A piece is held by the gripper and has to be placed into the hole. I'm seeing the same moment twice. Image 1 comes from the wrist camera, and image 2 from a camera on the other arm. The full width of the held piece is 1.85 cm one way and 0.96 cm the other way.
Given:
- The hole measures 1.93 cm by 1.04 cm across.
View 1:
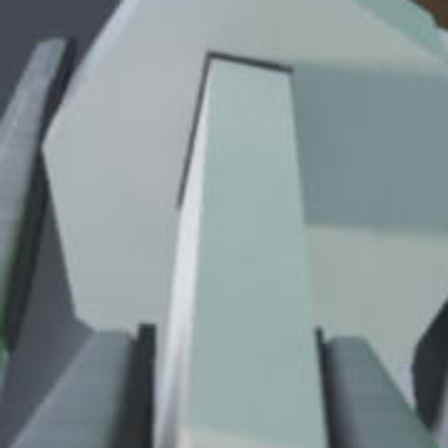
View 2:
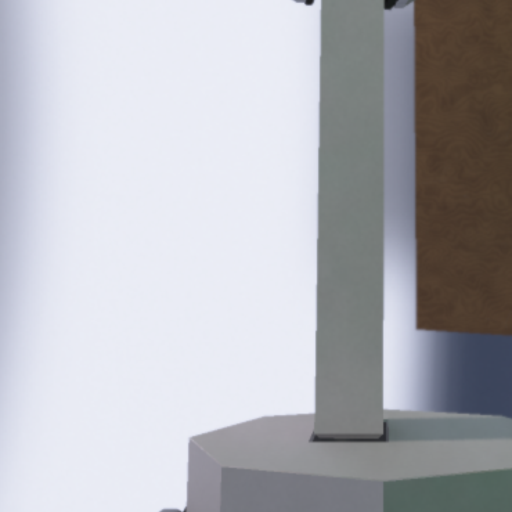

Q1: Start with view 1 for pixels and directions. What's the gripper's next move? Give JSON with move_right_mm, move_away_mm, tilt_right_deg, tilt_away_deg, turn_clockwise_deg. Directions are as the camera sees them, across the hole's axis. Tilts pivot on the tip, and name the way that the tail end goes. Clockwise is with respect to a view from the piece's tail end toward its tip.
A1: {"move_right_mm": 0.0, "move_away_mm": -0.1, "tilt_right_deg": 0, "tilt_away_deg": 0, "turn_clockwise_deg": 0}
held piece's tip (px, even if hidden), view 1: [235, 139]
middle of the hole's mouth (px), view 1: [235, 138]
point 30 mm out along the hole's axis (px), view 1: [233, 232]
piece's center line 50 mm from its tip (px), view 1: [232, 313]
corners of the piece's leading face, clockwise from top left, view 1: [216, 63], [281, 77], [254, 215], [189, 201]
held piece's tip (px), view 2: [351, 428]
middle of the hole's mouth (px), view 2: [351, 430]
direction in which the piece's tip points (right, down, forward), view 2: [0.00, 0.98, -0.18]
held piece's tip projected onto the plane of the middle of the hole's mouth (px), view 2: [351, 430]
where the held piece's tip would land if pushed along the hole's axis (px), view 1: [235, 138]
